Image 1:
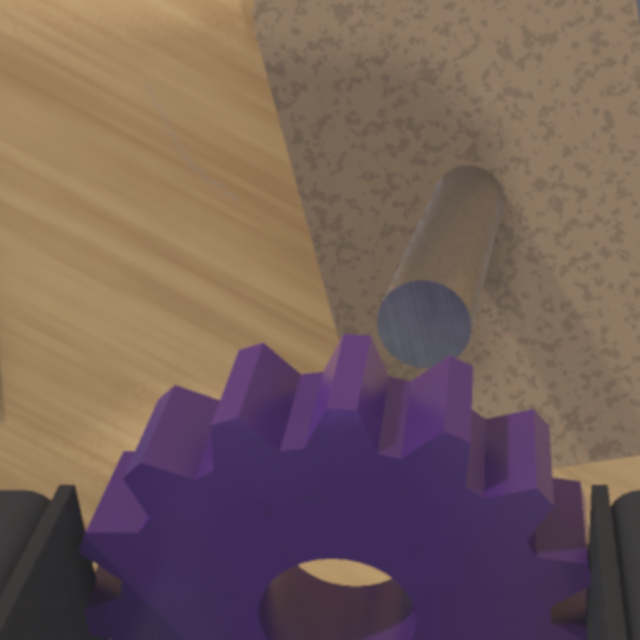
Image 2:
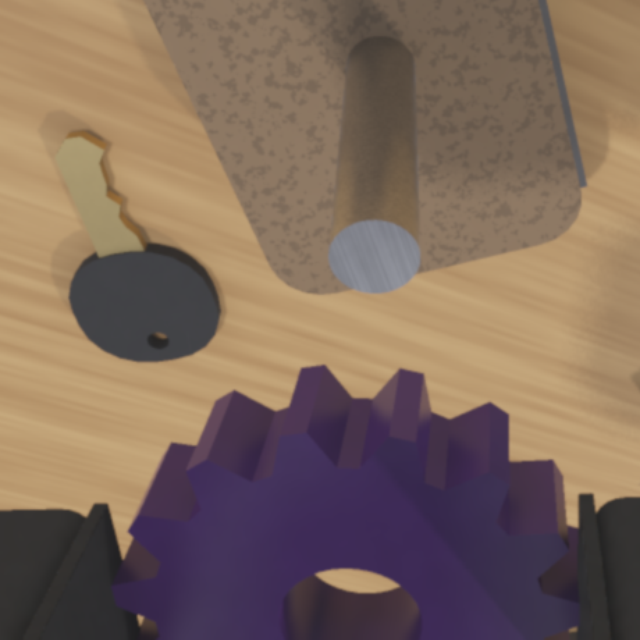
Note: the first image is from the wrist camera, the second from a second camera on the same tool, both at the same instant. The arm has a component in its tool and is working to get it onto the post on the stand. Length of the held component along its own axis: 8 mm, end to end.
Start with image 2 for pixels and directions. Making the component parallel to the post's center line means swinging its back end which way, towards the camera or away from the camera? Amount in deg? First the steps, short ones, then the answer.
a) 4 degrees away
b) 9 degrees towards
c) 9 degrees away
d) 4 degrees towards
If it were straight, the component would be seen about 52° from end-on
It's seen about 43° from end-on
Its back end leans 52 - 43 = 9° towards the camera, so its leading end points away from the camera
Answer: c
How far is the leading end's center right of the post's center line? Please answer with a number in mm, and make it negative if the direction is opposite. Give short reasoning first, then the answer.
Leading end at (363, 544), post at (374, 257)
Gap along the axis ≈ 37.2 mm
Pushed straight on, it lands at (373, 257)
Its miss has a component of 1.1 px left
Scale that way ≈ 9.51 px/mm
Offset = 1.1 / 9.51 = 0.1 mm
Answer: -0.1
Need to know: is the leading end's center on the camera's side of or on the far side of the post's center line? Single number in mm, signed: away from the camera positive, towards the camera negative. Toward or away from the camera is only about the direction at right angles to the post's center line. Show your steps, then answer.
Image 2: leading end at (363, 544), post at (374, 257)
Image 1: leading end at (351, 532), post at (424, 324)
Let g be the gap along the axis, d the offset away from image 2's camera, and s the offset to the right in image 2
s ≈ -0.1 mm
In image 2 it looks 22.1 mm out along the axis: 0.59 g + 0.8 d = 22.1
In image 1 it looks 15.4 mm out along the axis: 0.41 g - 0.89 d + 0.19 s = 15.4
Solving: g = 37.5 mm, d = 0.0 mm
Answer: 0.0
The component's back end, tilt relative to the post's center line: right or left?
left
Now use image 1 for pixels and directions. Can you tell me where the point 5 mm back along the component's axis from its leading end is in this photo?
(342, 585)
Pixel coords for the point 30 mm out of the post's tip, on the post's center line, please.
(369, 478)
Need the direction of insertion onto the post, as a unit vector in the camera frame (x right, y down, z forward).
[0.07, -0.31, 0.95]
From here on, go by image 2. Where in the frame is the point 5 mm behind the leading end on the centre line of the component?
(355, 592)
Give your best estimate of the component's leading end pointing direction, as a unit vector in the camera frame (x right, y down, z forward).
[0.00, -0.46, 0.89]
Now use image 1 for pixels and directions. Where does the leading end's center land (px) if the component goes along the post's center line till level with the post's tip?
(425, 325)
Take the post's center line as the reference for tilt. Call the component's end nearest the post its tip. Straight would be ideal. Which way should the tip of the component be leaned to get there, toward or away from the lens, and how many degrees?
Away from the lens, 8°
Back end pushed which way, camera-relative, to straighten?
Toward the camera.
